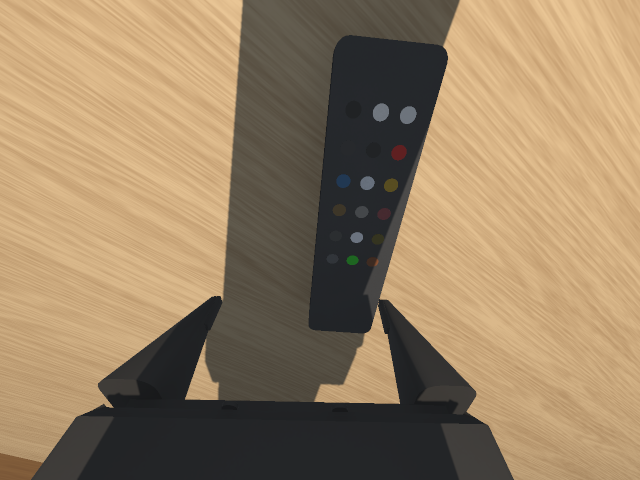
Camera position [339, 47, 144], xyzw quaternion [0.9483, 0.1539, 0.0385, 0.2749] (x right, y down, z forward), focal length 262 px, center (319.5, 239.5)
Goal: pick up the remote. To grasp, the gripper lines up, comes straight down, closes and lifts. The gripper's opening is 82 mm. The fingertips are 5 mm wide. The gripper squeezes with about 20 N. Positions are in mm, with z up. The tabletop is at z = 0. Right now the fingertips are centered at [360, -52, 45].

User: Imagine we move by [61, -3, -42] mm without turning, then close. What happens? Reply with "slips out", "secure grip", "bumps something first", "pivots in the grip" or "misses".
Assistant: bumps something first

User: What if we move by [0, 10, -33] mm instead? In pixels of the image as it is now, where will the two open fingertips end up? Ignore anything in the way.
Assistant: [241, 248] and [376, 250]

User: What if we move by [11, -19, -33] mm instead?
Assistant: [251, 286] and [372, 288]

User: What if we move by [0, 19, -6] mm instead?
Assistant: [230, 264] and [392, 267]

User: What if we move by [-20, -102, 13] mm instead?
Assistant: [166, 410] and [289, 413]
